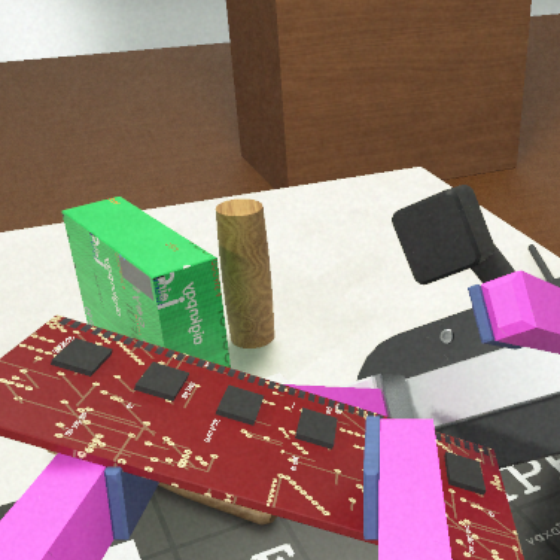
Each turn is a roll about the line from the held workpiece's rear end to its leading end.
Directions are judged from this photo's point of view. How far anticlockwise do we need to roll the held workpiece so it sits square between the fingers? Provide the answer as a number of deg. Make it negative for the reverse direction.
+19

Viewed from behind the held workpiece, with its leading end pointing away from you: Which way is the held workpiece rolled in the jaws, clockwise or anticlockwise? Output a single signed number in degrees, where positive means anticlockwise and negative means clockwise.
-19

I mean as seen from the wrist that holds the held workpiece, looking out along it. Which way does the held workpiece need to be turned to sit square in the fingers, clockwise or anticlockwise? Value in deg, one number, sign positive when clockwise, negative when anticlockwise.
-19

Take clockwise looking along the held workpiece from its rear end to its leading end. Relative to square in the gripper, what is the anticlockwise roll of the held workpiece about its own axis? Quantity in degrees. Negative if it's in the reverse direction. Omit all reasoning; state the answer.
-19
